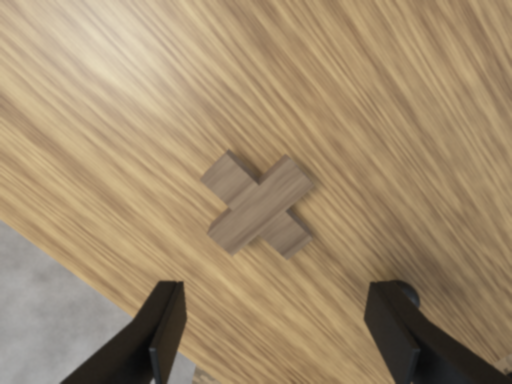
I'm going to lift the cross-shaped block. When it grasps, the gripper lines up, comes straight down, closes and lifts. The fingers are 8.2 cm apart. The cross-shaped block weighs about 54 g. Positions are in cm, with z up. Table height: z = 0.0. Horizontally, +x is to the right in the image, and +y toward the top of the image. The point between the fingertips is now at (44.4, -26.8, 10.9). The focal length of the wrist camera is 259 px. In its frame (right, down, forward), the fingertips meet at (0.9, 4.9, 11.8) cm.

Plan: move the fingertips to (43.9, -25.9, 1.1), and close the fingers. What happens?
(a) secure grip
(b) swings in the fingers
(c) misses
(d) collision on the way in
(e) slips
a

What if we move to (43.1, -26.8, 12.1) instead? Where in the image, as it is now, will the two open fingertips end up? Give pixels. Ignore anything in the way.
(145, 321) and (344, 321)

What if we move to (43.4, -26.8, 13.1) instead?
(143, 342) and (362, 343)

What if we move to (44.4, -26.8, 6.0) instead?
(205, 244) and (334, 245)

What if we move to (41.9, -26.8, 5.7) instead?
(167, 242) and (294, 242)

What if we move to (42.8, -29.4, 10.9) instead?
(157, 343) and (326, 343)

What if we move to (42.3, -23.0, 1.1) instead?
(186, 168) and (293, 168)

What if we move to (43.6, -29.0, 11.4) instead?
(170, 346) and (347, 346)

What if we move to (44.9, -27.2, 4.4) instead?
(217, 237) and (335, 238)
